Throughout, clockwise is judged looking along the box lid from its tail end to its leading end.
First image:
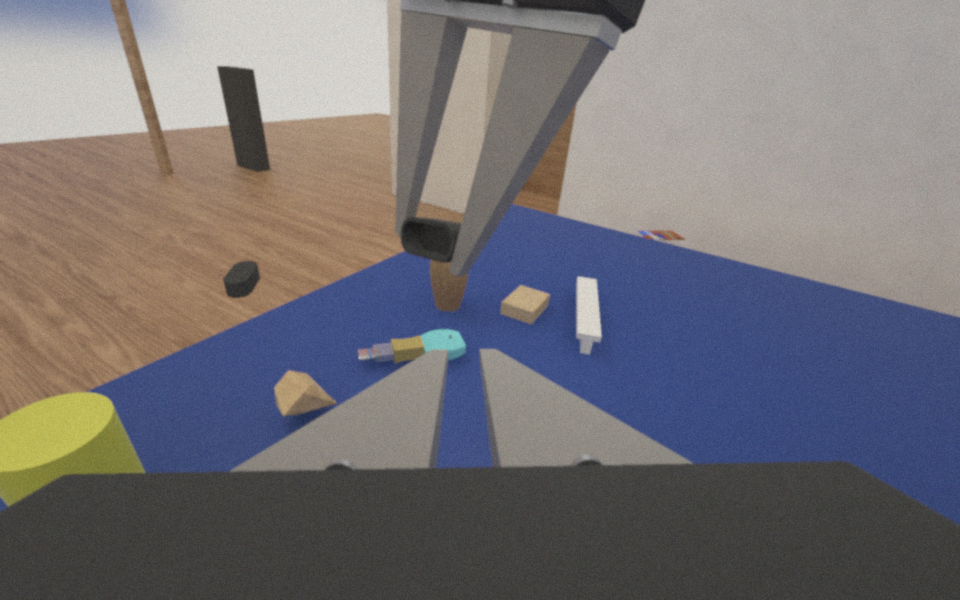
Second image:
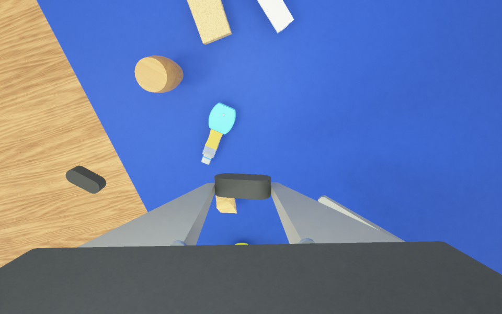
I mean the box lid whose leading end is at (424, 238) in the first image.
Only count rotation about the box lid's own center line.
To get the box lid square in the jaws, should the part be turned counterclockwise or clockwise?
counterclockwise
